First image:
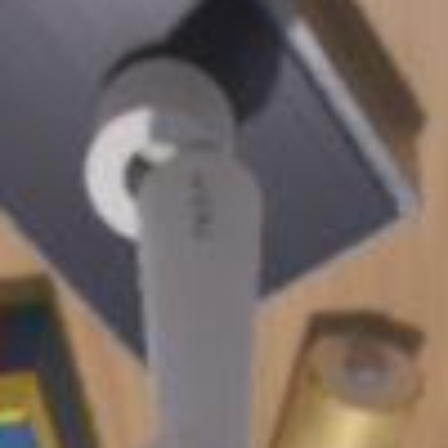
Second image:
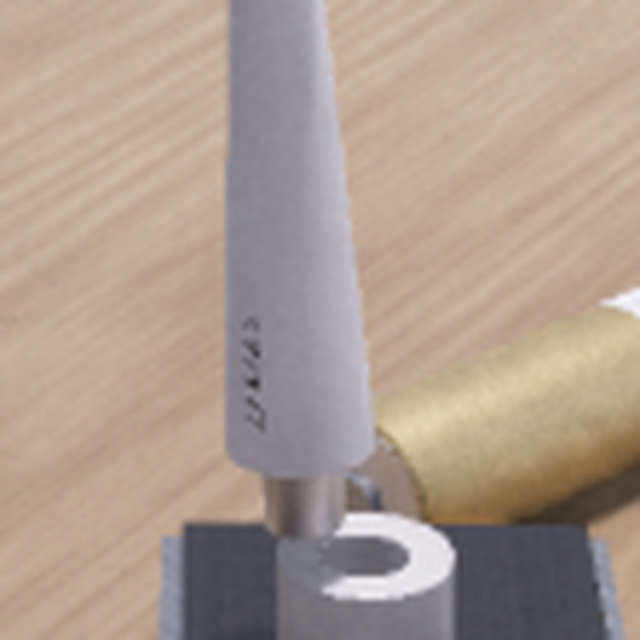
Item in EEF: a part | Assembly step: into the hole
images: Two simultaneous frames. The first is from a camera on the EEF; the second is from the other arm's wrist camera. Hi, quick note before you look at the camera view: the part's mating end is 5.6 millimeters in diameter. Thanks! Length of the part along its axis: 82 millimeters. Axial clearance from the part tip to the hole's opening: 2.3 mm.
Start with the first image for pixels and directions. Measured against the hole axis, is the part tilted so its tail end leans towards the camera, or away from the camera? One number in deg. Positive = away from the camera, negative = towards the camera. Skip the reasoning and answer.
-1
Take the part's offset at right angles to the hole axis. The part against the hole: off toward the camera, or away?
toward the camera
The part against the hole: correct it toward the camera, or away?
away
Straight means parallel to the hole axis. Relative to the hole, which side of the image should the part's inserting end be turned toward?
Right
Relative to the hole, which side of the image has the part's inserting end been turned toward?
Left
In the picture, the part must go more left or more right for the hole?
More left
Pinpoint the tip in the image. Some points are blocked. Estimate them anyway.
(198, 171)
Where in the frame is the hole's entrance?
(158, 179)
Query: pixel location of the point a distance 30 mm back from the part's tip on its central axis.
(201, 397)
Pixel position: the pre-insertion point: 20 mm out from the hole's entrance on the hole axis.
(141, 321)
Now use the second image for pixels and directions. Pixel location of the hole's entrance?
(365, 555)
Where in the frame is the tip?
(305, 522)
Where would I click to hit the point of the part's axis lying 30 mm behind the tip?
(281, 110)
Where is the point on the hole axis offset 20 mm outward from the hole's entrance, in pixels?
(370, 292)
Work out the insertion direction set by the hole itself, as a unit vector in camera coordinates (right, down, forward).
[-0.06, 0.80, 0.60]
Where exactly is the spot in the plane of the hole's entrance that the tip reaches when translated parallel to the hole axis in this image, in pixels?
(305, 552)
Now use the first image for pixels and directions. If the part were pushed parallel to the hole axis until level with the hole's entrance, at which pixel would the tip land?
(199, 156)
